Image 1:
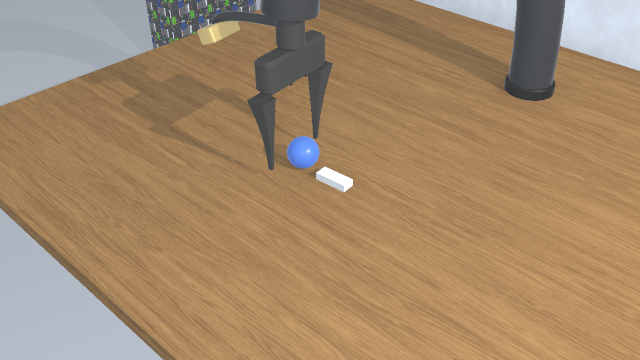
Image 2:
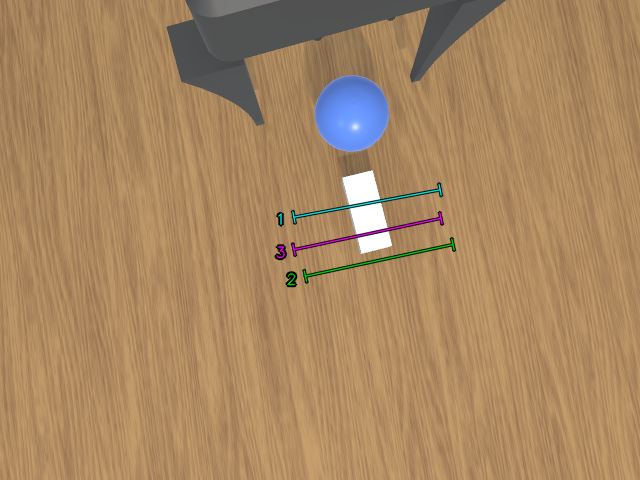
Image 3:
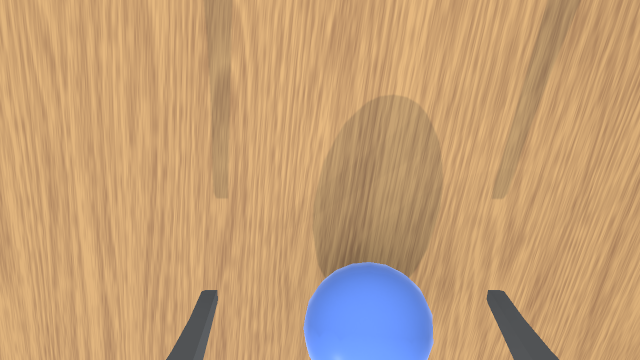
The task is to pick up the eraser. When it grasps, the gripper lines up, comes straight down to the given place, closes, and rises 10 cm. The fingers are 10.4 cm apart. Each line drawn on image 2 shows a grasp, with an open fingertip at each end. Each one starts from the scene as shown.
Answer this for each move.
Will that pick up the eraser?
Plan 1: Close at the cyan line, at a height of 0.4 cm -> Yes
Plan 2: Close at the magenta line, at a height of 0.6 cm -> Yes
